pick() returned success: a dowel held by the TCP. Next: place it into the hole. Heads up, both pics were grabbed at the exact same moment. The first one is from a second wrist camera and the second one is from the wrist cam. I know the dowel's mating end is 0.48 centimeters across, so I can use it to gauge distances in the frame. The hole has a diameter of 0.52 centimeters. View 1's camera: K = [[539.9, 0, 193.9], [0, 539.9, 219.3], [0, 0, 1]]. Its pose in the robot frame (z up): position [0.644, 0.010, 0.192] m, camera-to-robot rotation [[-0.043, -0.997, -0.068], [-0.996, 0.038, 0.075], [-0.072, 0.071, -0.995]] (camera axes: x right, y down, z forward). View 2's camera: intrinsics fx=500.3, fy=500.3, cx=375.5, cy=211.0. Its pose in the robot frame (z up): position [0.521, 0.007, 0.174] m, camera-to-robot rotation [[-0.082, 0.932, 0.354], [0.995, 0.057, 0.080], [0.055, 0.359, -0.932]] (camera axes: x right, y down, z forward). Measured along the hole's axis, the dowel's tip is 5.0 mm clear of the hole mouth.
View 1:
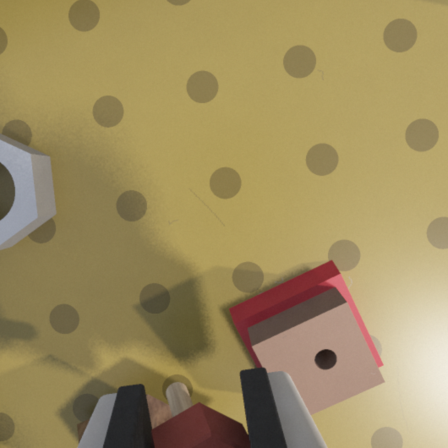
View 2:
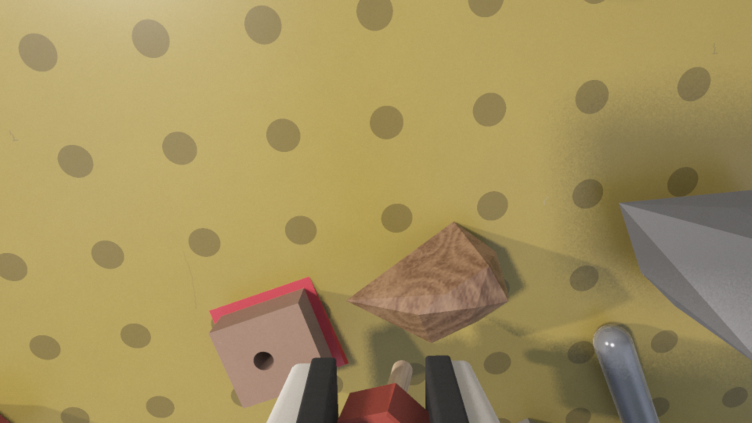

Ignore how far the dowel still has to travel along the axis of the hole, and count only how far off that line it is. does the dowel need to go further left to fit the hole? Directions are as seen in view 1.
no
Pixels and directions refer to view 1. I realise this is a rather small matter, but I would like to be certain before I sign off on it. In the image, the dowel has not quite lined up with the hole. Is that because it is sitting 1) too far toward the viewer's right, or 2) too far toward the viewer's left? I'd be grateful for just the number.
2
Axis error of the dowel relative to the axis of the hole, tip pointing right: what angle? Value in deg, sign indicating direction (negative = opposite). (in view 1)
-11
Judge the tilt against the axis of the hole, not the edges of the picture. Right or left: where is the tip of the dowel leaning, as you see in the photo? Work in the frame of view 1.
left
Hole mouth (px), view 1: [325, 359]
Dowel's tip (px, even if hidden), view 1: [176, 391]
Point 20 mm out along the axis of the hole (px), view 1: [350, 407]
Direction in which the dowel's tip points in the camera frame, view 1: [-0.19, -0.19, 0.96]
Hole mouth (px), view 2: [263, 360]
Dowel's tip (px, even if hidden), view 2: [402, 368]
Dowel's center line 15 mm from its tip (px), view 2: [392, 404]
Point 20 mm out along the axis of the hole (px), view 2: [243, 408]
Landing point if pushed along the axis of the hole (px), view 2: [401, 358]
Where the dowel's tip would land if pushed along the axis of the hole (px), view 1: [177, 379]
